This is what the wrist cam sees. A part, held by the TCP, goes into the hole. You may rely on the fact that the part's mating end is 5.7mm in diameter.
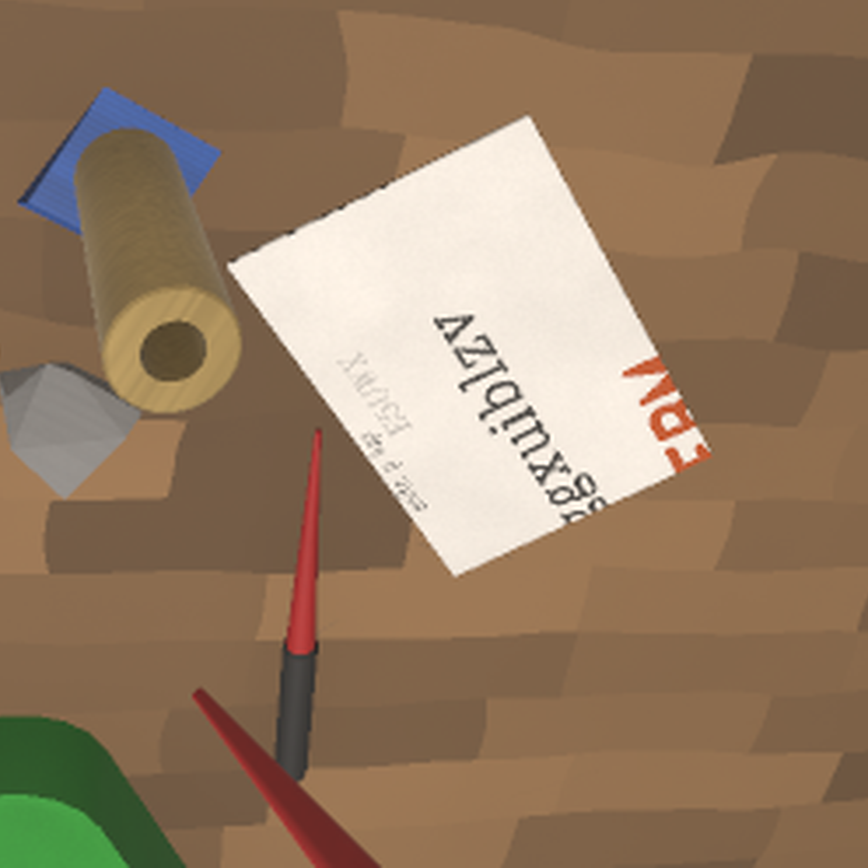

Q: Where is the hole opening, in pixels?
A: (173, 351)

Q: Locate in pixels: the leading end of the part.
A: (198, 694)

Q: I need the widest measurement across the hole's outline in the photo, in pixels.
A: 69

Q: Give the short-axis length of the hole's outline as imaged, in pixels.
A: 59

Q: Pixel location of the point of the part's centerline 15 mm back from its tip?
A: (279, 789)

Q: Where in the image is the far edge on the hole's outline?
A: (180, 380)

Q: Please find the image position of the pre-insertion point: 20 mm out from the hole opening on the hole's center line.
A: (199, 446)

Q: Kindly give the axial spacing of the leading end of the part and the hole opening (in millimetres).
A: 38

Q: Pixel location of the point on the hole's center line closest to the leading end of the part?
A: (229, 557)

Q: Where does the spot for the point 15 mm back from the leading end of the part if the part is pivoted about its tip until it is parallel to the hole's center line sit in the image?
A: (226, 832)

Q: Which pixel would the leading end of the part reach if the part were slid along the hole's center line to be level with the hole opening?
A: (151, 459)

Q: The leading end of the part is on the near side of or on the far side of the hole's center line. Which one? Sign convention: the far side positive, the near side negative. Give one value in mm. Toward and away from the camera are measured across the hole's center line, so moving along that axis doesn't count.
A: 12

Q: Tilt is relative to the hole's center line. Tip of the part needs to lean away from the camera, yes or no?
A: No

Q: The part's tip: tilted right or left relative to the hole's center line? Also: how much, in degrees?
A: 17.6° left

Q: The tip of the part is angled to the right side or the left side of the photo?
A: It is angled to the left side.
